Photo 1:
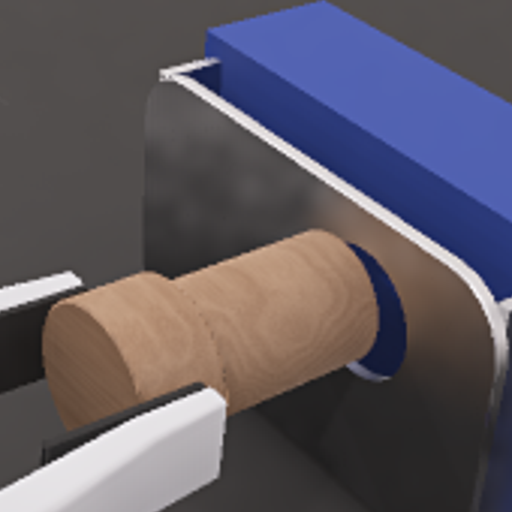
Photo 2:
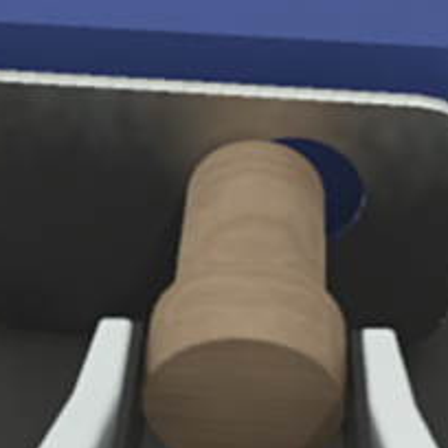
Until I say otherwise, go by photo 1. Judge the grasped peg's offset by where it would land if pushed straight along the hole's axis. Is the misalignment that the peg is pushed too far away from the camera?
Yes
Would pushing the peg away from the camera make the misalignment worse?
Yes
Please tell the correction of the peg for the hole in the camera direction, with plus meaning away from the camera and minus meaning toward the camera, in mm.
-6.0 mm
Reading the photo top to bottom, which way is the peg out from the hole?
Toward the top
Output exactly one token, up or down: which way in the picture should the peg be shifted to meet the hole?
down
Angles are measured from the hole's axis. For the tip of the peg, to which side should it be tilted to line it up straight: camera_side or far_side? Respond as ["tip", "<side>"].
["tip", "camera_side"]
